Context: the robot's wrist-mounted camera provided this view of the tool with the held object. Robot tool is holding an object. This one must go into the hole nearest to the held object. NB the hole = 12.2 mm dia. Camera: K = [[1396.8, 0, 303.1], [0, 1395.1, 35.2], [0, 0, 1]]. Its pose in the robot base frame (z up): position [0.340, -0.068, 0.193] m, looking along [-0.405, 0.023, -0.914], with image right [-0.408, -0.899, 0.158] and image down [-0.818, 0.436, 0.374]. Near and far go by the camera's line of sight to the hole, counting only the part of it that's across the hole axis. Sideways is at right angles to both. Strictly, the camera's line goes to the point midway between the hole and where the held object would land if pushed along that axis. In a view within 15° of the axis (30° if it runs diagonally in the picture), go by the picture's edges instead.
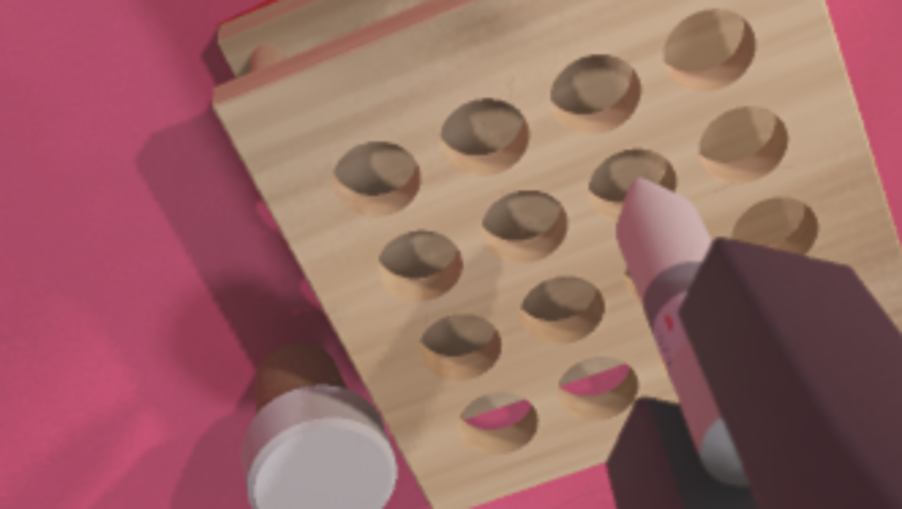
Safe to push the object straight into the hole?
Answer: Yes. It's lined up and straight, so guide it straight in.
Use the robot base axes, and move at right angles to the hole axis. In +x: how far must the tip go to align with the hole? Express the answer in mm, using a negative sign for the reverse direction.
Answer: 0.3
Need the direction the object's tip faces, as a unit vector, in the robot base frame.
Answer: [0.00, -0.15, -0.99]
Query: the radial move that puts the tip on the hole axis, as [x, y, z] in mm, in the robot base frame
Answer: [0.3, 0.4, -0.1]
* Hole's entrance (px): [595, 95]
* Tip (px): [639, 187]
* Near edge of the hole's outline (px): [579, 58]
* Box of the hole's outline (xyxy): [549, 54, 641, 134]
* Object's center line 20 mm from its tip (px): [684, 288]
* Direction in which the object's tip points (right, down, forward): [-0.02, -0.44, 0.90]
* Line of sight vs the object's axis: 35°
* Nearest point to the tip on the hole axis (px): [635, 186]
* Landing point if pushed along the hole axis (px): [599, 95]
